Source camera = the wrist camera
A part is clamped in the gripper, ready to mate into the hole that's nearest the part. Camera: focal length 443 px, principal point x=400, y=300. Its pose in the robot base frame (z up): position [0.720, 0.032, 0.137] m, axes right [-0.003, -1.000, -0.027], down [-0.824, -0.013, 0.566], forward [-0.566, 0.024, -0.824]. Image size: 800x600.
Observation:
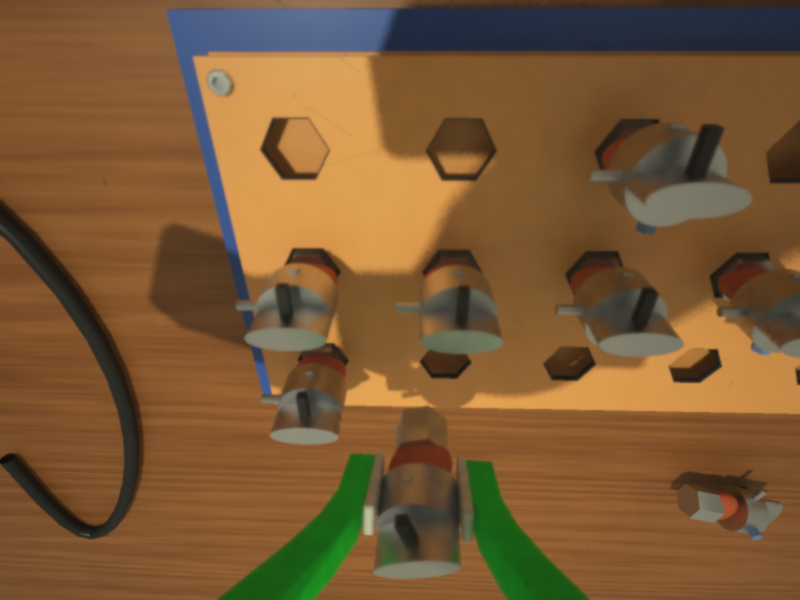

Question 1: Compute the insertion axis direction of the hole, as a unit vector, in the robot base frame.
[0.00, 0.00, -1.00]
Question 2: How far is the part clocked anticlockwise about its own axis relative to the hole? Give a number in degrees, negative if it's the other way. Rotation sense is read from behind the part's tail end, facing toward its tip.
17
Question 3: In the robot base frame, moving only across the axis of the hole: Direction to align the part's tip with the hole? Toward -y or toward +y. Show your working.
Move to the right ≈ 8.7 mm, along [0.08, -1.00, 0.00]
Move away from the viewer ≈ 1.0 mm, along [-1.00, -0.08, 0.00]
y: 8.7 × -1.0 + 1.0 × -0.08 = -8.8 mm
So: -y
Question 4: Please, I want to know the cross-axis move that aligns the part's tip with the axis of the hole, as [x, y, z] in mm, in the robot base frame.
[-0.4, -8.8, 0.0]
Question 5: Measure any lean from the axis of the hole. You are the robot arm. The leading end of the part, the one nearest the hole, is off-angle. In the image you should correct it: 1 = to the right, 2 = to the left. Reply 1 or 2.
2
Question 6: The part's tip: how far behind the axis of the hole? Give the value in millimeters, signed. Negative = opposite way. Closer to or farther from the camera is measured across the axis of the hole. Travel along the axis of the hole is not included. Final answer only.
-1.0
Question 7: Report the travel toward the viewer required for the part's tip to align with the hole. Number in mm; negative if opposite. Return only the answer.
-1.0
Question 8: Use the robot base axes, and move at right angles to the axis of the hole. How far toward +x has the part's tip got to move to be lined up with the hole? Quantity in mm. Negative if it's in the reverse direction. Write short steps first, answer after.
Move to the right ≈ 8.7 mm, along [0.08, -1.00, 0.00]
Move away from the viewer ≈ 1.0 mm, along [-1.00, -0.08, 0.00]
x: 8.7 × 0.08 + 1.0 × -1.0 = -0.3 mm
So: -0.3
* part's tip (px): x=421, y=421
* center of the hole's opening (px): x=445, y=362
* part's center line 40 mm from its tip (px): x=416, y=557
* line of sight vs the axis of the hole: 43 degrees
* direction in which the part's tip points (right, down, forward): [0.07, -0.55, 0.83]
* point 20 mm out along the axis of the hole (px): x=449, y=404
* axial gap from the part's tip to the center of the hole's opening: 27.3 mm
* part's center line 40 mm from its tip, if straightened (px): x=424, y=559
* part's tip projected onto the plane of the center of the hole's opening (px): x=420, y=361
